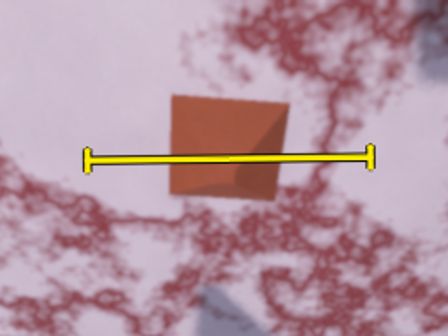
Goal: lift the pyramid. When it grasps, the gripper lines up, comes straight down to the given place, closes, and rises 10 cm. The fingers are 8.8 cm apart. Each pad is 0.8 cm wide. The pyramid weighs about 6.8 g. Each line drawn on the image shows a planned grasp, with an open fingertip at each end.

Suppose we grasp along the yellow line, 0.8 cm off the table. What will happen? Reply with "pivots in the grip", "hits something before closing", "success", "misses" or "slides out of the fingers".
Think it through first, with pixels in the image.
Open fingertips: (87, 160) and (370, 157)
Way in: clear.
The fingers overlap it by 0.7 cm from their tips.
They meet a corner or a slope.
That's too steep for friction to hold.
Answer: slides out of the fingers
